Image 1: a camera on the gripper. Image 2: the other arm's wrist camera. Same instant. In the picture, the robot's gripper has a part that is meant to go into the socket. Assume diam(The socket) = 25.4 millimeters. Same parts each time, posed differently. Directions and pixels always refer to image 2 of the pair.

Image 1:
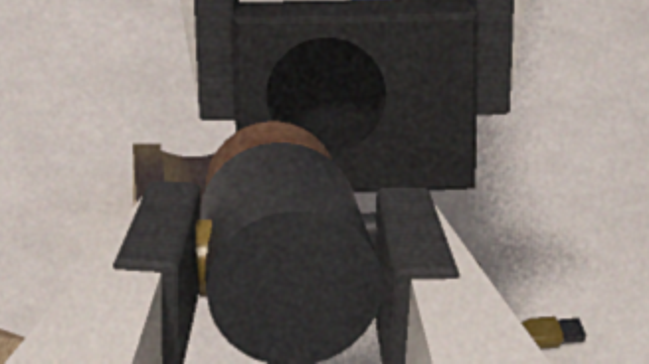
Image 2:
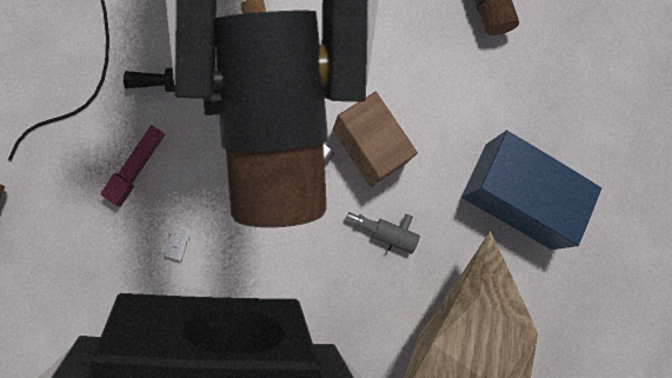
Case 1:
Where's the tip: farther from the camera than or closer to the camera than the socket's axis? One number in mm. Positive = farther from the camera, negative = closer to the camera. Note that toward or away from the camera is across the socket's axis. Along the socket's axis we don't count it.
10.8
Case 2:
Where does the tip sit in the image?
(278, 214)
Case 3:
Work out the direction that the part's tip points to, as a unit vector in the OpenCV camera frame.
[0.08, 0.99, 0.12]

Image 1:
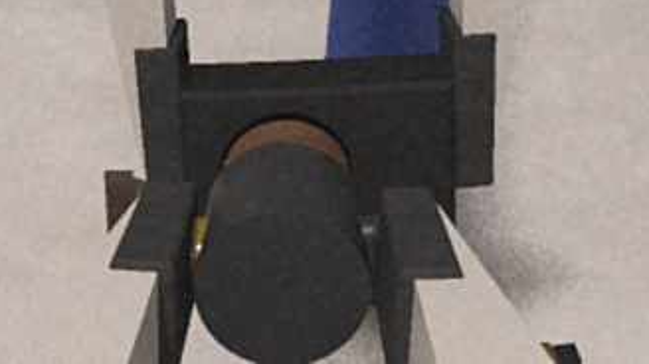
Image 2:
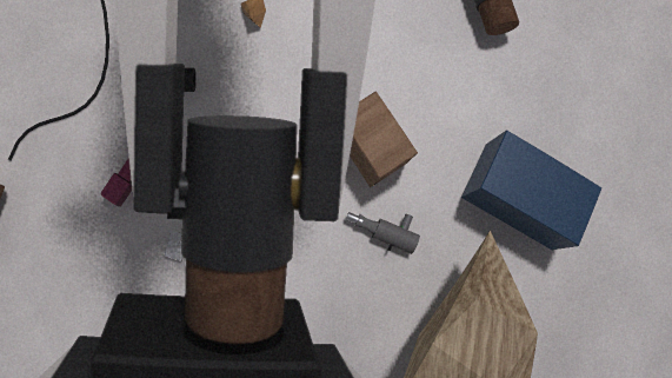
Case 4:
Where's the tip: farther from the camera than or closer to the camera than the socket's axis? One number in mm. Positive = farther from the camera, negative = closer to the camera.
0.0
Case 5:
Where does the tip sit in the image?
(233, 322)
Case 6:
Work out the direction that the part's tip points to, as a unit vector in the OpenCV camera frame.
[-0.03, 0.99, 0.13]

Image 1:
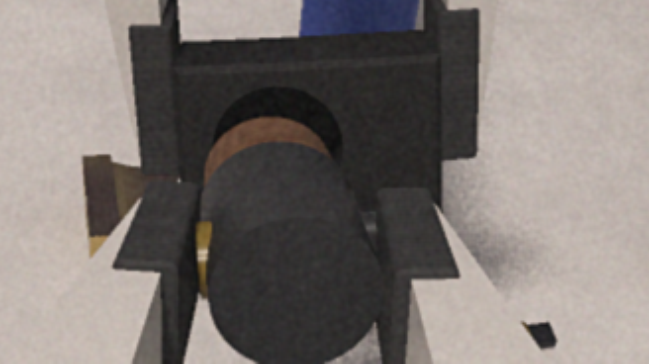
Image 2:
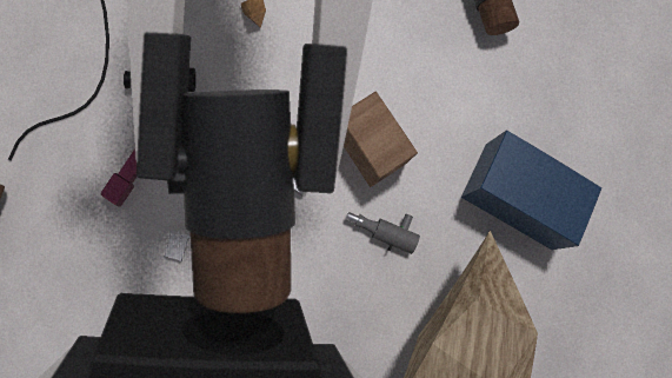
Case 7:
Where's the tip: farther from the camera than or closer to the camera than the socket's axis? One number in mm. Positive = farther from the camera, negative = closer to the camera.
2.6
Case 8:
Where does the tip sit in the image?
(242, 294)
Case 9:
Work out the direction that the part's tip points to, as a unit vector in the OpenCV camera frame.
[0.04, 0.99, 0.11]

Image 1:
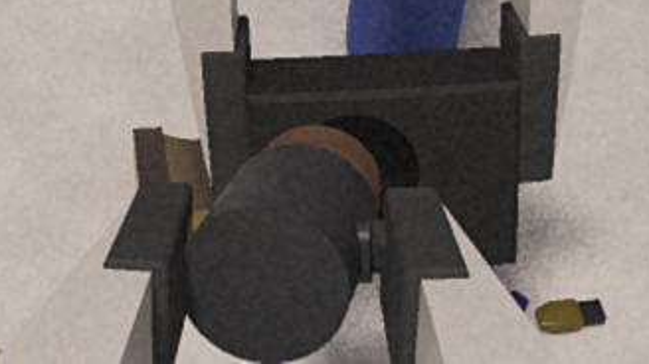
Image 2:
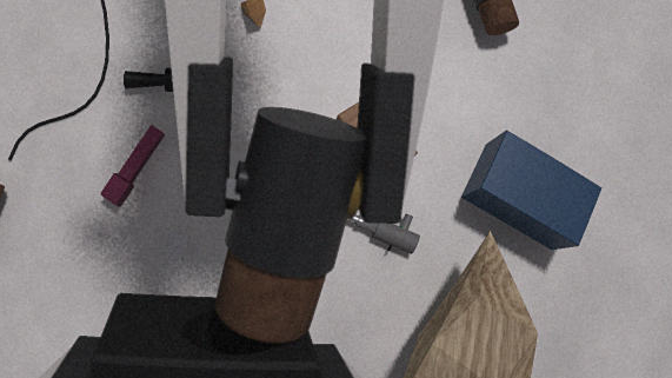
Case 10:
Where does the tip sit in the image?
(262, 316)
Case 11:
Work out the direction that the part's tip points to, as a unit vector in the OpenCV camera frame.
[-0.20, 0.95, 0.23]

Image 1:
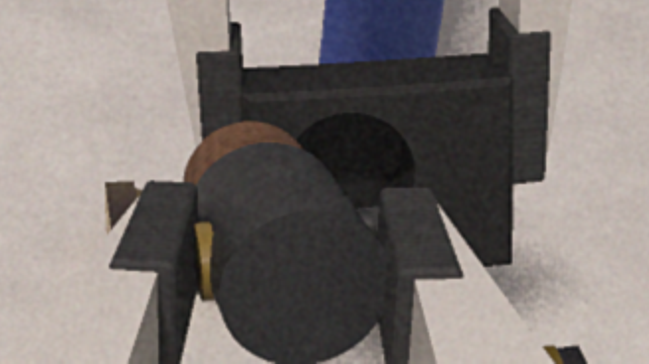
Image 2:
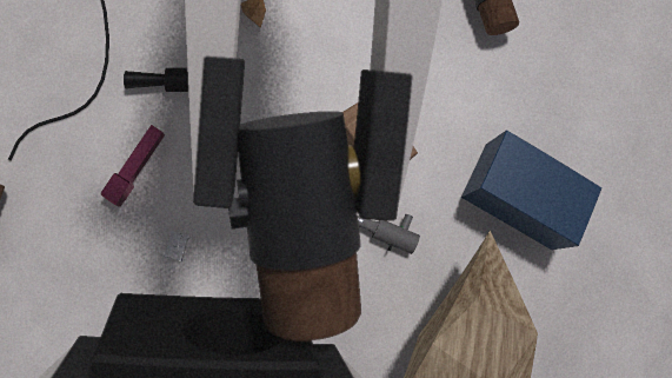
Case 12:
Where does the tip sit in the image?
(313, 319)
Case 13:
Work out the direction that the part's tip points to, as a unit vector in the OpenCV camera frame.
[0.14, 0.98, 0.11]

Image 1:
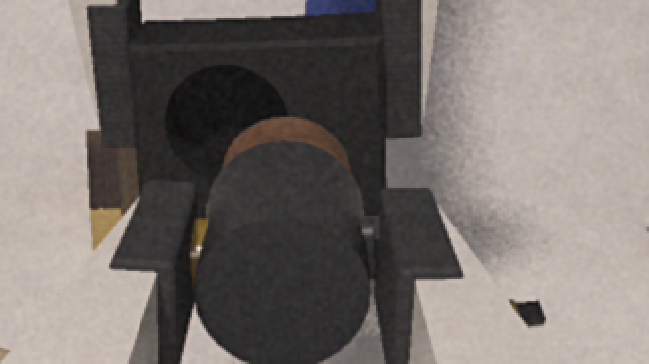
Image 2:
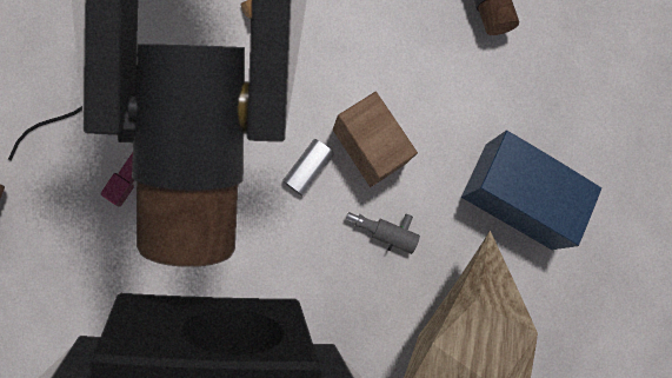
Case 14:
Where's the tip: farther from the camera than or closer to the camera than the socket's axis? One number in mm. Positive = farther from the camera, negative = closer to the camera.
4.4
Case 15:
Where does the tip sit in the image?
(185, 250)
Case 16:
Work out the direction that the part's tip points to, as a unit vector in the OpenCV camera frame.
[-0.03, 0.99, 0.13]
